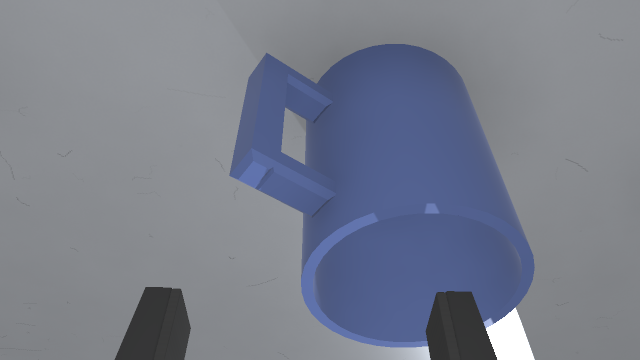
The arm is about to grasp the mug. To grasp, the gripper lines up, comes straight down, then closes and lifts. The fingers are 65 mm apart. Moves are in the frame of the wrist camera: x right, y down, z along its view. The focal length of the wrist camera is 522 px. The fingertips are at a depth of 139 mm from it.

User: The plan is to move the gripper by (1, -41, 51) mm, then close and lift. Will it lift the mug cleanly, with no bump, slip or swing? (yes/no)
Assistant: yes

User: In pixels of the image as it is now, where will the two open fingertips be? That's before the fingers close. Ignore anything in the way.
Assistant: (224, 161) and (402, 164)
